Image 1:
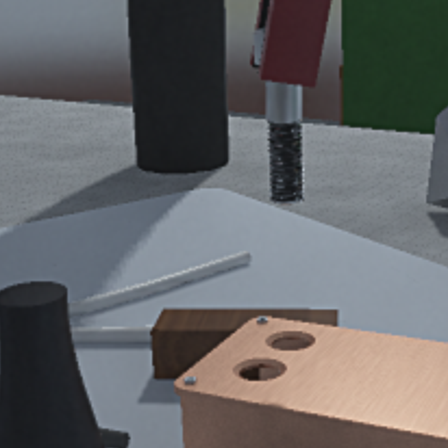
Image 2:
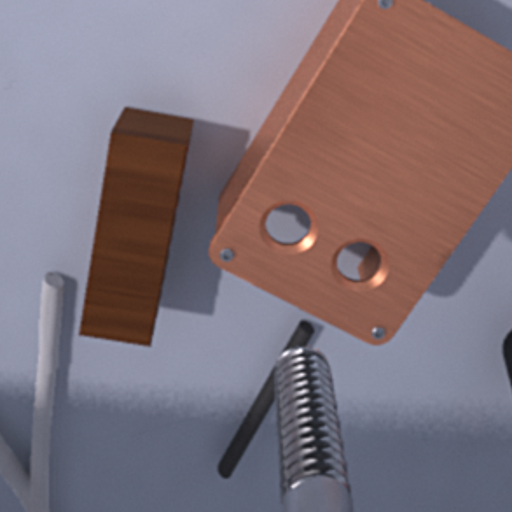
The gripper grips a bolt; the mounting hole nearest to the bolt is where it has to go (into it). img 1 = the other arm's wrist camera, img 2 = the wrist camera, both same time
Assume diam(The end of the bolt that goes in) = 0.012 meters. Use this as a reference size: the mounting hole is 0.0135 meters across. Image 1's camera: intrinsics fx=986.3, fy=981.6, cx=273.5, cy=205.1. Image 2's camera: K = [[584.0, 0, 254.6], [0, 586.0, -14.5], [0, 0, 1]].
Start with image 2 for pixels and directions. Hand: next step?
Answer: It's lined up and straight, so slide it straight in.

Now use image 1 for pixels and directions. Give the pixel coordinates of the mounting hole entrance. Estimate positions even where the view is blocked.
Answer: x=290, y=340

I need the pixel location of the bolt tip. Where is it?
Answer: x=287, y=199

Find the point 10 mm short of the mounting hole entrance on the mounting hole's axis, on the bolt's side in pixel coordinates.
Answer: x=289, y=313

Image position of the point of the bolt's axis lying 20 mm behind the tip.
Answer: x=285, y=141

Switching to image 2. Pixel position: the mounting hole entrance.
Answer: x=288, y=227

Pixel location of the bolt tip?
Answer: x=302, y=368

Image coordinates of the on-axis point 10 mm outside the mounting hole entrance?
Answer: x=291, y=248

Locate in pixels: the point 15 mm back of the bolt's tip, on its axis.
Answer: x=309, y=436

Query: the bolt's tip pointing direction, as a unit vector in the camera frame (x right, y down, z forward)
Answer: [-0.01, -0.18, 0.98]

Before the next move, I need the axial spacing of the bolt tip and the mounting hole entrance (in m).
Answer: 0.0506

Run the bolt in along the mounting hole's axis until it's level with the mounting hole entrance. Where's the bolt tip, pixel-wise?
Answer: x=287, y=226

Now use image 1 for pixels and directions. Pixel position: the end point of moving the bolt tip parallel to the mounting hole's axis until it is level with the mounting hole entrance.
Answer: x=291, y=340
